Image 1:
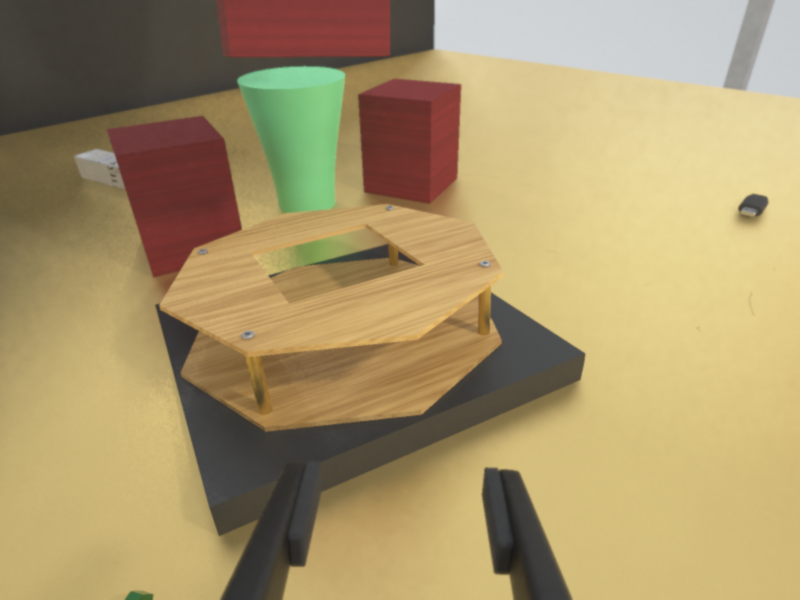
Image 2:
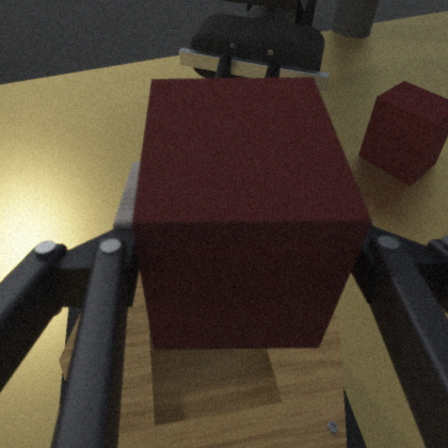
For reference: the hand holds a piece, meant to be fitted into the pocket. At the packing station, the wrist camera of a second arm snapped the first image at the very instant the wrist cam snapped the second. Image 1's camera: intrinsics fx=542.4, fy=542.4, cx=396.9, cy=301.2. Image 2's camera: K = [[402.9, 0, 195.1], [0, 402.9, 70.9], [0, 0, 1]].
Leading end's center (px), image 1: (300, 55)
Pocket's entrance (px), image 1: (333, 258)
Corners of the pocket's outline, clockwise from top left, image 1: (250, 251), (366, 223), (425, 264), (289, 303)
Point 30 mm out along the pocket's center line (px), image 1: (324, 189)
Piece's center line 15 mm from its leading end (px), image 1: (297, 9)
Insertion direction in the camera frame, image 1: [0.06, 0.87, 0.48]
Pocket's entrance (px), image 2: (208, 341)
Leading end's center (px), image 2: (229, 268)
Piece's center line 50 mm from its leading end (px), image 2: (236, 180)
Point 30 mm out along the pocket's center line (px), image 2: (214, 310)
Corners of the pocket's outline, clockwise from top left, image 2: (146, 290), (248, 278), (282, 402), (154, 425)
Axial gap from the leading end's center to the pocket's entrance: 79 mm
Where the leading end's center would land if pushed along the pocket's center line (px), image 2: (210, 360)
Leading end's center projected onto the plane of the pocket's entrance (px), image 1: (327, 251)
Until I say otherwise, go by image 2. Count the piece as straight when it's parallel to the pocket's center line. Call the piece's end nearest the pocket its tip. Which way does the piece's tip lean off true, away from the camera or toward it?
Away
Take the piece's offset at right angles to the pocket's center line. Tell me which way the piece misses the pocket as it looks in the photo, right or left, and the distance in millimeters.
Right, 3 millimeters
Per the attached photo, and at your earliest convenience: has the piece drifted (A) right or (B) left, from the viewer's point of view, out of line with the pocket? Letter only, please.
A
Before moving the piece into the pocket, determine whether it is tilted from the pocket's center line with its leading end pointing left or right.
Right
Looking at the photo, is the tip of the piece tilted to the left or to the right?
To the right.
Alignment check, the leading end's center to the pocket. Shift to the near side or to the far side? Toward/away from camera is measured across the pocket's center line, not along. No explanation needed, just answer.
Far side
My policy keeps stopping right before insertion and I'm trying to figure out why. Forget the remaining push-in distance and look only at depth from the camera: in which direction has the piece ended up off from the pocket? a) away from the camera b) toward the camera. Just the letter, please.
b
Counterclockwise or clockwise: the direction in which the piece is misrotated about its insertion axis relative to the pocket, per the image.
clockwise
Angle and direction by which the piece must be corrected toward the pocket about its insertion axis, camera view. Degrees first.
9° counterclockwise
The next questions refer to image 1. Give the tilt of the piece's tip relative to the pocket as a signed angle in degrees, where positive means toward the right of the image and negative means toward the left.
-4°
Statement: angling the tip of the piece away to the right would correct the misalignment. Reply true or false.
true
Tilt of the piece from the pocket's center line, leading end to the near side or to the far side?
Near side
